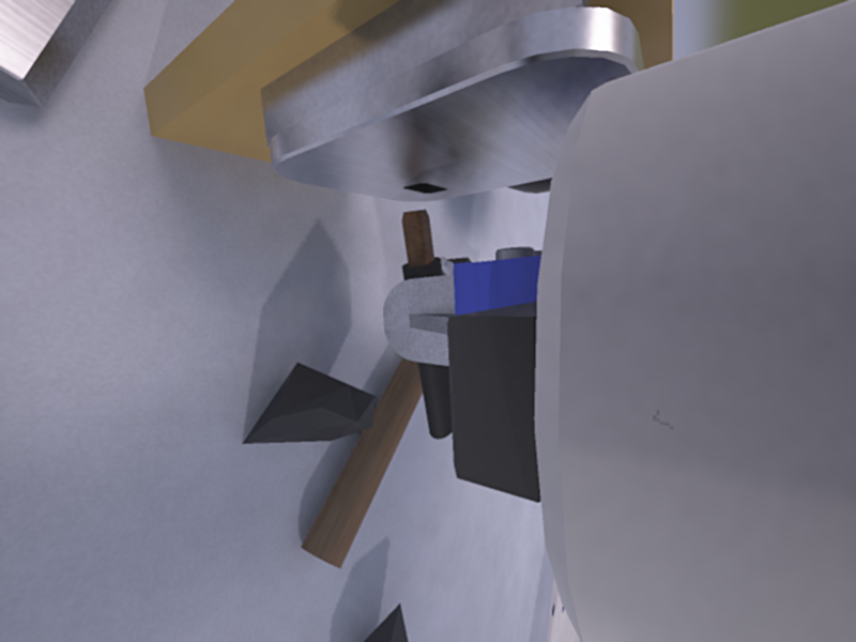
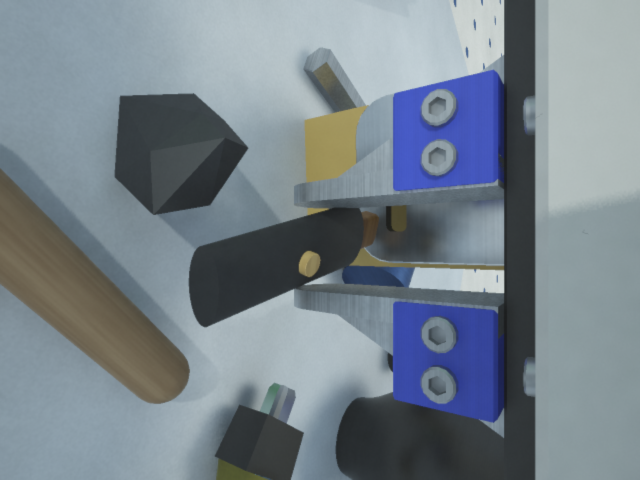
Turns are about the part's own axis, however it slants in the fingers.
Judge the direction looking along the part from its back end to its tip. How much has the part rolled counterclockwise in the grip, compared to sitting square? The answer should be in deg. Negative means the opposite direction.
-20
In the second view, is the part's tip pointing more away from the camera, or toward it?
Away
